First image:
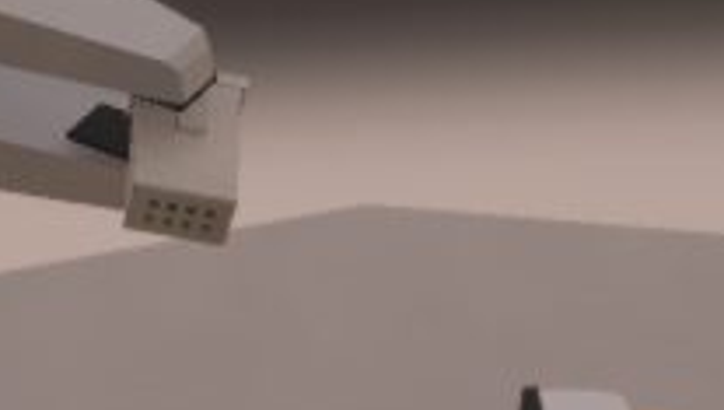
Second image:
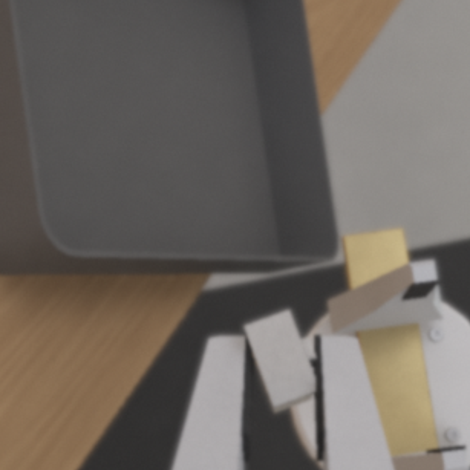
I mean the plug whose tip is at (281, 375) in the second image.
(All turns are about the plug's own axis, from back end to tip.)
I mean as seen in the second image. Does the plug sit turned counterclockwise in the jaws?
yes
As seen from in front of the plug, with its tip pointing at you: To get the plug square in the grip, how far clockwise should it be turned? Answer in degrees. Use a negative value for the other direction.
-20
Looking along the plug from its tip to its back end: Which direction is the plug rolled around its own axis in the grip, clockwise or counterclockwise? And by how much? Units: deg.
20 degrees clockwise
